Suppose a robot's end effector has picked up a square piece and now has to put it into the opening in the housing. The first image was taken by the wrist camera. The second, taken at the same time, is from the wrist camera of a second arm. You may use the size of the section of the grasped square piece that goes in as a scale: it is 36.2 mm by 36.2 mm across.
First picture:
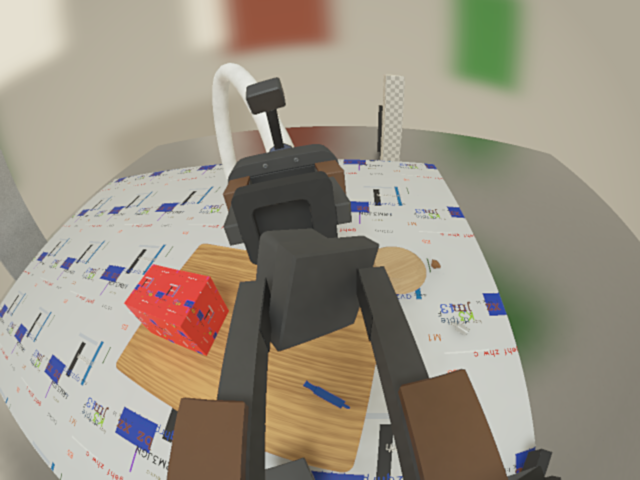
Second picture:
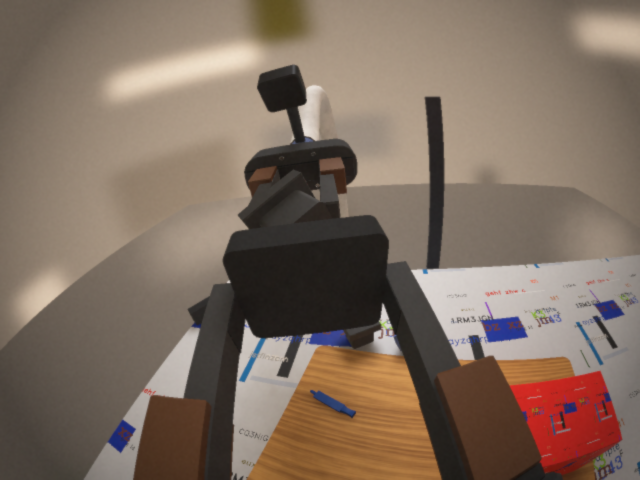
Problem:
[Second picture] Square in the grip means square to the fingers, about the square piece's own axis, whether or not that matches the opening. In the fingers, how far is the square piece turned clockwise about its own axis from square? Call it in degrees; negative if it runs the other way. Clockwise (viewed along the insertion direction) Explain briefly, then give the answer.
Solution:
Across its leading end, its midline runs from [290, 258] to [333, 220]
Square in the fingers, that would run from [286, 250] to [335, 227]
So it's rolled about 20° clockwise
=> +20

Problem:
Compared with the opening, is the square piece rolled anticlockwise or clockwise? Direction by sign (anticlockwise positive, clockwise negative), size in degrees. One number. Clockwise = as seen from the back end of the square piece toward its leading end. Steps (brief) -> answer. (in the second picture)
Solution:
Across its leading end, its midline runs from [290, 258] to [333, 220]
Matched to the opening, that would run from [286, 249] to [335, 229]
So it's rolled about 22° clockwise
=> -22

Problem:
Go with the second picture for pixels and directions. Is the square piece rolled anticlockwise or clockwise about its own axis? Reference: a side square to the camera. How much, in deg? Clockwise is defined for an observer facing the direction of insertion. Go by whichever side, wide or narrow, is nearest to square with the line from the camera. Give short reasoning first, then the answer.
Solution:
Across its leading end, its midline runs from [290, 258] to [333, 220]
Square to the camera, that would run from [294, 262] to [329, 215]
So it's rolled about 15° anticlockwise
=> 15° anticlockwise

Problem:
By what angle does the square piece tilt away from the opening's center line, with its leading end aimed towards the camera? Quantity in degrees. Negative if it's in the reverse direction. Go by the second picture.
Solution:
+1

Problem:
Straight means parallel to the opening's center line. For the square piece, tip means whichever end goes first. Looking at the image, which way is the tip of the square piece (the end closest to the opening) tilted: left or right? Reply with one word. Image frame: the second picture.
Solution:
right

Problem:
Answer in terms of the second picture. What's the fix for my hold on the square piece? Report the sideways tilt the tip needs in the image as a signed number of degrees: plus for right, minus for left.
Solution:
-28°
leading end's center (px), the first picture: [285, 258]
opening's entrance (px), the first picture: [285, 229]
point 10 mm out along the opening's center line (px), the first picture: [285, 236]
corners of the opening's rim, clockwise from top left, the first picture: [251, 210], [308, 198], [316, 247], [264, 257]
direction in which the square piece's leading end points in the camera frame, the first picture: [-0.60, -0.40, 0.70]
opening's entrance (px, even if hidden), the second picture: [314, 277]
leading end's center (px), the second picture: [312, 238]
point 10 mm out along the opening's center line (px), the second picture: [313, 265]
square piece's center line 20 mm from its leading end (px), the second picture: [296, 227]
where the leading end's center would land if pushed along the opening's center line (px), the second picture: [317, 276]
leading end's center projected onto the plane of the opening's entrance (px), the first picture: [283, 229]

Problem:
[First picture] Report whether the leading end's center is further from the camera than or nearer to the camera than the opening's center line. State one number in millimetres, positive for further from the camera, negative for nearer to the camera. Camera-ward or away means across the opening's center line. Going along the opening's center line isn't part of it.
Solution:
-0.4

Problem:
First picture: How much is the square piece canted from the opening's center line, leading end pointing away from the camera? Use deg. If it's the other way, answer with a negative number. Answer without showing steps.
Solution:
+3

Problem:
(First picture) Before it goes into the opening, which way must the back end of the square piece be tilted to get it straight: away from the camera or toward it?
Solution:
The back end must be tilted 3° away from the camera.
